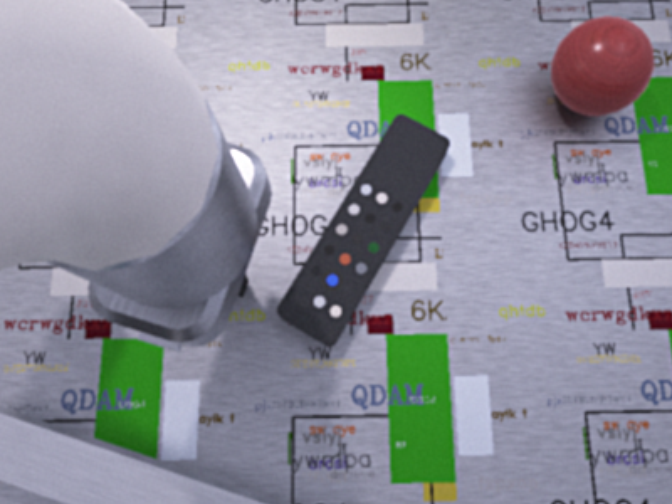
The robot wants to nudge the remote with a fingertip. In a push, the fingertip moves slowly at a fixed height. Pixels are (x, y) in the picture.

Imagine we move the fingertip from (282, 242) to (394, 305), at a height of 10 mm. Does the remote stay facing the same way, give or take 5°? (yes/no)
no
